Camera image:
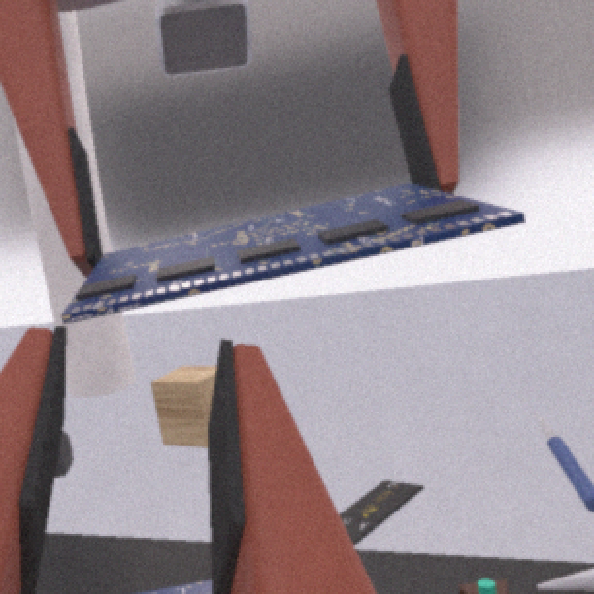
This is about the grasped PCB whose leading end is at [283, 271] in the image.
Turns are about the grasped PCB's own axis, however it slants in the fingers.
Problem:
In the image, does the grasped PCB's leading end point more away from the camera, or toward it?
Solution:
toward
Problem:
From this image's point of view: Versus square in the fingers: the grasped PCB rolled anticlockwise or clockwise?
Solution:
anticlockwise
